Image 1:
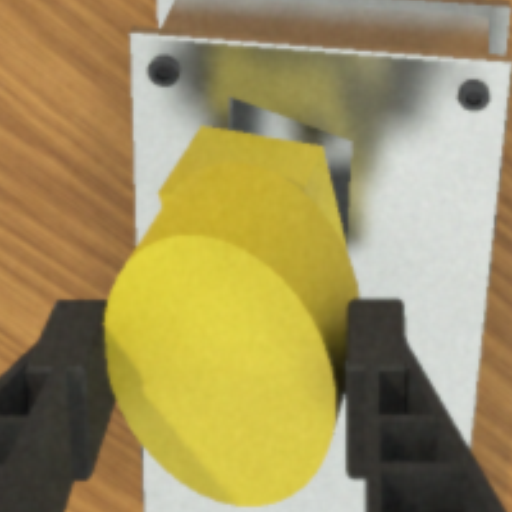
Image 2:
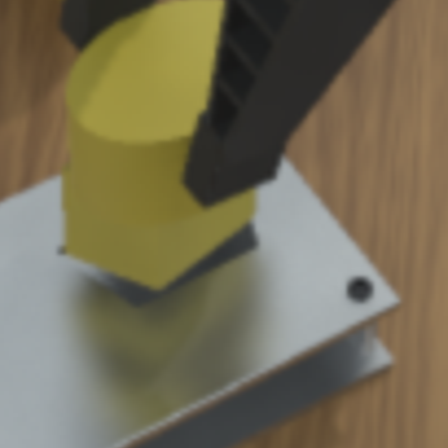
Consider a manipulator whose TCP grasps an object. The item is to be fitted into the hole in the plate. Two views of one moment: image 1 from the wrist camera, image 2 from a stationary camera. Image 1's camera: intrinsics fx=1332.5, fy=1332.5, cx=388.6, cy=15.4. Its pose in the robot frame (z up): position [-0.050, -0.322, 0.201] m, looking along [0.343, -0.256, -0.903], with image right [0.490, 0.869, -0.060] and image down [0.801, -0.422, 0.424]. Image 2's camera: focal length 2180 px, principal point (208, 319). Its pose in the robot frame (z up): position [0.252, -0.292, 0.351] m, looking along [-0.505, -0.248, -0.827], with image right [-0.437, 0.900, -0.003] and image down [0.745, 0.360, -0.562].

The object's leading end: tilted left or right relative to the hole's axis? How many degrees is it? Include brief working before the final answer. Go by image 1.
Leading end at (286, 222)
30 mm back along its center line: (239, 330)
If it were straight, that would be at (258, 346)
The difference has a component of 22.1 px left
At about 7.34 px/mm, that's 22.1 / 7.34 = 3.0 mm
Its back end leans asin(3.0 / 30) = 6° that way, so its leading end points right
Answer: Right, 6°
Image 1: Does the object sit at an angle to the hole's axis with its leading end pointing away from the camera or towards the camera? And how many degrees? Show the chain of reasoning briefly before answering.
If it were straight, the object would be seen about 35° from end-on
It's seen about 32° from end-on
Its back end leans 35 - 32 = 3° towards the camera, so its leading end points away from the camera
Answer: Away, 3°
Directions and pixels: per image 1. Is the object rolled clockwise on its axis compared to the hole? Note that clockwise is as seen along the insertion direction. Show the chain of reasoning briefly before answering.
Across its leading end, its midline runs from (235, 228) to (339, 216)
Matched to the hole, that would run from (233, 215) to (340, 229)
So it's rolled about 15° counterclockwise
Answer: No
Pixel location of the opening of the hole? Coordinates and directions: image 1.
(288, 208)
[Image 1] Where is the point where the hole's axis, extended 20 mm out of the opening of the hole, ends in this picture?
(270, 284)
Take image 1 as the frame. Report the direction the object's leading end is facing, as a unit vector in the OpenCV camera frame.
[0.14, -0.35, 0.93]
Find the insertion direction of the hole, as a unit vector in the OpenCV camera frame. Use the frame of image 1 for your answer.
[0.06, -0.42, 0.90]
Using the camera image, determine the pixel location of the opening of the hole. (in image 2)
(172, 241)
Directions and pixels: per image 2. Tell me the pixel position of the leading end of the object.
(172, 230)
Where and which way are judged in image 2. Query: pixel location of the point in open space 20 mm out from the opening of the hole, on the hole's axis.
(170, 175)
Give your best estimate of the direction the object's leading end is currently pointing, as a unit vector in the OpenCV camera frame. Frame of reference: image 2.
[-0.01, 0.65, 0.76]
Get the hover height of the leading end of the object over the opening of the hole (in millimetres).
3.8 mm
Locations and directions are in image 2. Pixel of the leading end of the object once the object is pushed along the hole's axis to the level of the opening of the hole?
(172, 242)
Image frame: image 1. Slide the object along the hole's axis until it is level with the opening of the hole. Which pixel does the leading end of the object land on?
(290, 209)
